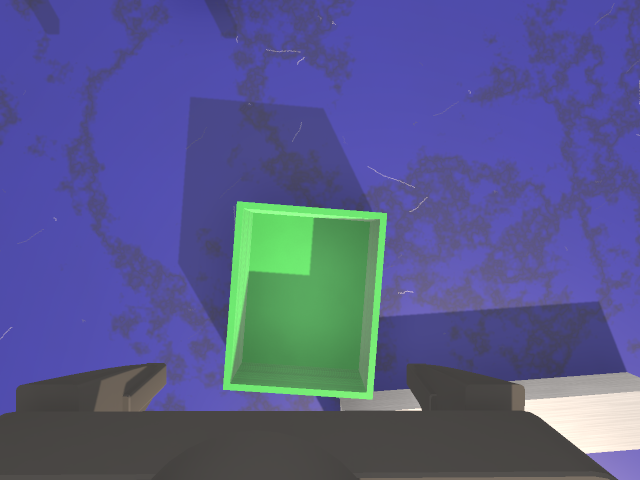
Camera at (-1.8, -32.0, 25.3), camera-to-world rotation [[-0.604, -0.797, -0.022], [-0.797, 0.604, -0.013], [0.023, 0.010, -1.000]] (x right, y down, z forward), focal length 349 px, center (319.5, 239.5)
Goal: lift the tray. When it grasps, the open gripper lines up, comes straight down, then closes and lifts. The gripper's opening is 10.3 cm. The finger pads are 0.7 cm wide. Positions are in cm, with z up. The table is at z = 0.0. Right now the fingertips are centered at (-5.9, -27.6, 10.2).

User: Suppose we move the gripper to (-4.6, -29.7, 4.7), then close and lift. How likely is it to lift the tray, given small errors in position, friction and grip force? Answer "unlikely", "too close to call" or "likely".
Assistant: unlikely

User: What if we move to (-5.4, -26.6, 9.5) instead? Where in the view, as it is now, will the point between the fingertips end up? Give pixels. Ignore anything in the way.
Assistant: (262, 373)

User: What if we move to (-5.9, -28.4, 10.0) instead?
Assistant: (302, 361)
